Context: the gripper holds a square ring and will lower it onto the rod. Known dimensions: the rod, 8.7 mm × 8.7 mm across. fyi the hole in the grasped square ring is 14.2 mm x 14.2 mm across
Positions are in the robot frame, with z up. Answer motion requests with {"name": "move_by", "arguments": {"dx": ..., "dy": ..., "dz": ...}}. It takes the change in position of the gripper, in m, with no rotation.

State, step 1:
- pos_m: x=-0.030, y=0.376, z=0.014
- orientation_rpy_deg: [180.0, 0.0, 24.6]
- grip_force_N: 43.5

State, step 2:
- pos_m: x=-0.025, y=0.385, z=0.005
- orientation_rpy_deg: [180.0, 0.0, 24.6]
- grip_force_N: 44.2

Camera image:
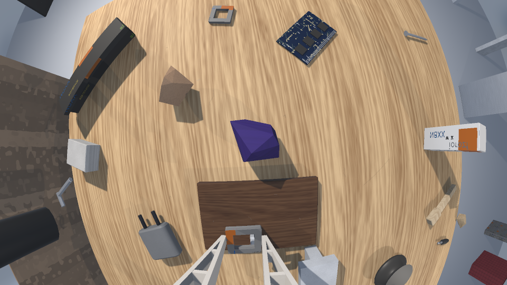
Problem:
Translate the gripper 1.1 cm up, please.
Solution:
{"name": "move_by", "arguments": {"dx": 0.000, "dy": 0.000, "dz": 0.011}}
